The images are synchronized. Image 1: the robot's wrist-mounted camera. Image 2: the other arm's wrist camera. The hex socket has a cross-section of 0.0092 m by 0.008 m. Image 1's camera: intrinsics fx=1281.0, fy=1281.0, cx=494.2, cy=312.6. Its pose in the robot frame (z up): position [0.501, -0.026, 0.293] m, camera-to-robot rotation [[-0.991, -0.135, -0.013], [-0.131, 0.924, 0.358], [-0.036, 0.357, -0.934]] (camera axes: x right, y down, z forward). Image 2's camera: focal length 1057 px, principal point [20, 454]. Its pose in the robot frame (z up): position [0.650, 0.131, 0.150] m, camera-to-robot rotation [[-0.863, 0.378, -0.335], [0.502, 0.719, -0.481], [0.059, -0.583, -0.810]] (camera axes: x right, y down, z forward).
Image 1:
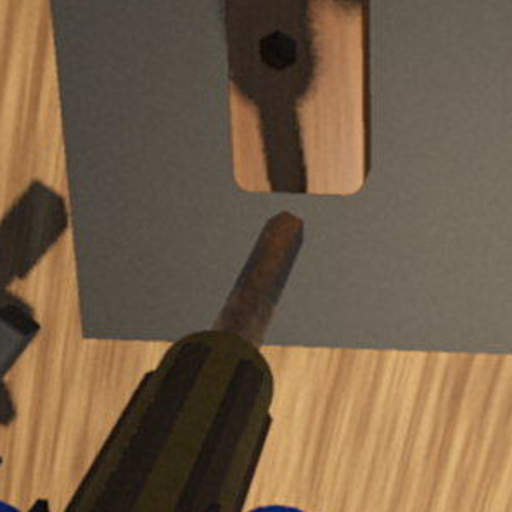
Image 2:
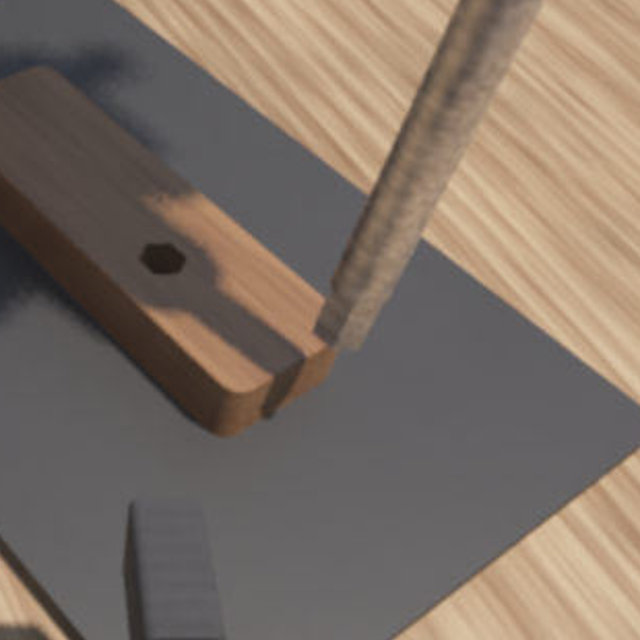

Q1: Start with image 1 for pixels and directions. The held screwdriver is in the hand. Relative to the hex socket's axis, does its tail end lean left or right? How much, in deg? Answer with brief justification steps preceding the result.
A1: Tip at [286, 229]
50 mm back along its center line: [248, 312]
If it were straight, that would be at [233, 311]
The difference has a component of 14.2 px right
At about 5.51 px/mm, that's 14.2 / 5.51 = 2.6 mm
Its tail end leans asin(2.6 / 50) = 3° that way, so its tip points left
Answer: 3 degrees right
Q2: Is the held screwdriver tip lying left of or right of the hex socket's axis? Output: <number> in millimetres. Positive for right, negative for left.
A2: 1.8
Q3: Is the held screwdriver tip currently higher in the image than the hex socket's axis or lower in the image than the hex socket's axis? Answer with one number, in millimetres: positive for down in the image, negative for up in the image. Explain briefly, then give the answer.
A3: Tip at [286, 229], hex socket at [278, 51]
Gap along the axis ≈ 11.6 mm
Pushed straight in, it lands at [295, 213]
Its miss has a component of 162.9 px down in the image
Scale that way ≈ 4.48 px/mm
Offset = 162.9 / 4.48 = 36.4 mm
Answer: 36.4
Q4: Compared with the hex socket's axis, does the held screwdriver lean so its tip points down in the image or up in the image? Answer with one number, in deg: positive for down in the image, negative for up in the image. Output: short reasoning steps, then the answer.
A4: Tip at [286, 229]
50 mm back along its center line: [248, 312]
If it were straight, that would be at [233, 311]
The difference has a component of 1.3 px down in the image
At about 5.2 px/mm, that's 1.3 / 5.2 = 0.2 mm
Its tail end leans asin(0.2 / 50) = 0° that way
Answer: 0
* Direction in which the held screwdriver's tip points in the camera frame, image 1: [-0.02, -0.36, 0.93]
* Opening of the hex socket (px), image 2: [162, 258]
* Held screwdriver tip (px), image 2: [337, 334]
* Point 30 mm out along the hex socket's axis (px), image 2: [194, 119]
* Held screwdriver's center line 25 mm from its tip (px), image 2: [397, 210]
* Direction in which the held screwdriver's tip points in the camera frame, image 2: [-0.10, 0.60, 0.79]
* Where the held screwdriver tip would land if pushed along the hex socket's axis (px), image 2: [316, 381]
